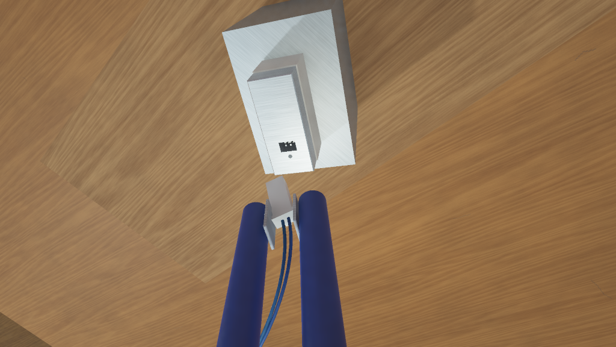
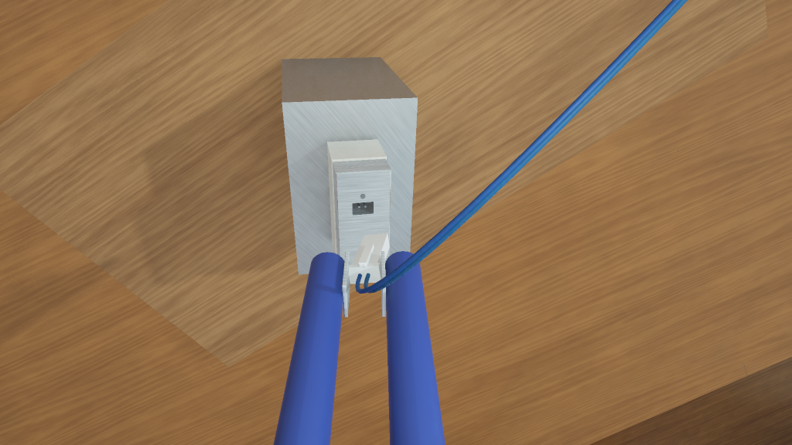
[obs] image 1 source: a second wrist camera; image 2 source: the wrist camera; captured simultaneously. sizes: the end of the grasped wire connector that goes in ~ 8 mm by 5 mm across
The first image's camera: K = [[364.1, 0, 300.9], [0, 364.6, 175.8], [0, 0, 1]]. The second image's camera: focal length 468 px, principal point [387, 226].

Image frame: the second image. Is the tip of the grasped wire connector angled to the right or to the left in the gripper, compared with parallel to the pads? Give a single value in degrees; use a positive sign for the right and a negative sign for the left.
9

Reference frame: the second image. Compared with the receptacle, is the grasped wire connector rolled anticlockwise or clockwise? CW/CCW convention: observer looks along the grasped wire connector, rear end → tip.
Anticlockwise

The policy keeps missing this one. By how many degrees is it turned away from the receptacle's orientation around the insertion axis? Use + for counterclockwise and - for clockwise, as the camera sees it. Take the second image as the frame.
10°

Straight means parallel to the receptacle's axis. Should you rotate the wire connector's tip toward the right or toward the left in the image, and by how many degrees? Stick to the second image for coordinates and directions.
Toward the left, 17°

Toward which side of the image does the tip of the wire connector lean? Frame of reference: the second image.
Right

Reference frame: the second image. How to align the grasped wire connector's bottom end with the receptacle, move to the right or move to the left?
Left

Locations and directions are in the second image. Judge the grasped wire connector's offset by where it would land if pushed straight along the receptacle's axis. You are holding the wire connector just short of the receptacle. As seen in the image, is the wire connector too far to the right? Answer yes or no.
Yes

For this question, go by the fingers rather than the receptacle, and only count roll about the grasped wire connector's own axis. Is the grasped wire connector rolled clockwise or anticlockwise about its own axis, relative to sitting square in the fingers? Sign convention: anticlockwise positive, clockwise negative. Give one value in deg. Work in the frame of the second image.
8

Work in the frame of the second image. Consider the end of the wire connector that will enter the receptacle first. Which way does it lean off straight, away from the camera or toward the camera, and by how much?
Away from the camera, 12°

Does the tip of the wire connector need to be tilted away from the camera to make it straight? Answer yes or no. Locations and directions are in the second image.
no

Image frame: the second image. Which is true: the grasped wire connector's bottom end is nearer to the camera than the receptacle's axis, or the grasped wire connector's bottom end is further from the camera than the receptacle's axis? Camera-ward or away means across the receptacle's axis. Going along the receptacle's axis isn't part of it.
Nearer
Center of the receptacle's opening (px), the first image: [287, 146]
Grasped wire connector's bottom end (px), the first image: [276, 182]
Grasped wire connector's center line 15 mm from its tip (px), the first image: [281, 204]
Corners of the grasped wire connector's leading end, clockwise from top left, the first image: [265, 182], [282, 174], [286, 183], [270, 190]
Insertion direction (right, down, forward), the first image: [0.14, -0.54, 0.83]
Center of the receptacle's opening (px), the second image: [362, 208]
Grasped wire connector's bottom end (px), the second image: [377, 240]
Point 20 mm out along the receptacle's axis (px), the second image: [371, 234]
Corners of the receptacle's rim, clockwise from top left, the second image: [352, 203], [373, 201], [373, 213], [352, 215]
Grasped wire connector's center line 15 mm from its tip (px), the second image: [369, 260]
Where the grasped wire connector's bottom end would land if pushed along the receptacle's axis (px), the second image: [364, 202]
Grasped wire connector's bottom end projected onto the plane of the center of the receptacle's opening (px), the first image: [287, 151]

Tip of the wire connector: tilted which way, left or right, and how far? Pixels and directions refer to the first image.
20° to the left

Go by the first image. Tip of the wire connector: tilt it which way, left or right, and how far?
20° to the right
